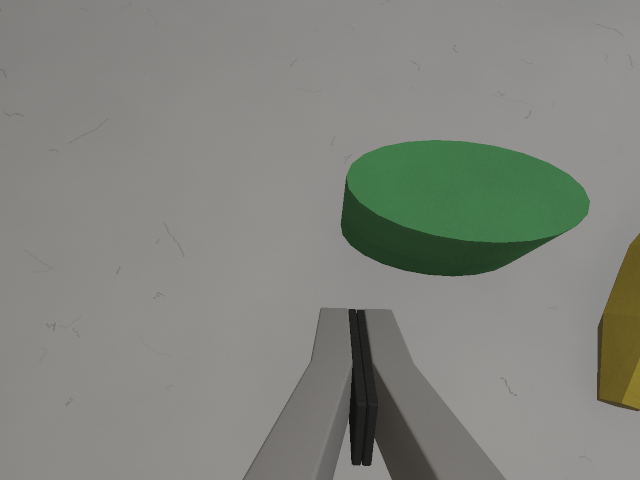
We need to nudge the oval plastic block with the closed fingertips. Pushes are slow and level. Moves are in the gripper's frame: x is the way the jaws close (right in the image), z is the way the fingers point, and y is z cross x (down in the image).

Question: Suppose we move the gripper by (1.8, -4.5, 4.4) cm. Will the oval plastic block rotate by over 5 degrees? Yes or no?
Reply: Yes

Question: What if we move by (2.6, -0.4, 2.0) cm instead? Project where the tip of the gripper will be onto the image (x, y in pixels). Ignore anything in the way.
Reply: (419, 294)

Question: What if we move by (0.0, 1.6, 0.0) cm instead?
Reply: (352, 371)

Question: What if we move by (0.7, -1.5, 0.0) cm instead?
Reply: (377, 297)

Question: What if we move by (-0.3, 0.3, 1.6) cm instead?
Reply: (343, 314)
